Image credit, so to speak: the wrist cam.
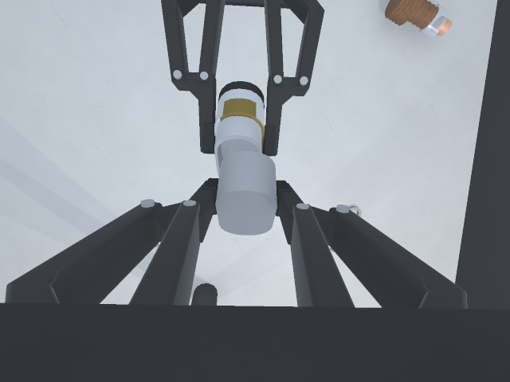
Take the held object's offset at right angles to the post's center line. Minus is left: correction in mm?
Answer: -5.7 mm
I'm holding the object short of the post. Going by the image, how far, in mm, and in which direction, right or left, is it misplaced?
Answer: 5.7 mm, right
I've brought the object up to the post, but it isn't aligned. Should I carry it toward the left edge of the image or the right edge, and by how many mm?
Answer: The left edge, 5.7 mm
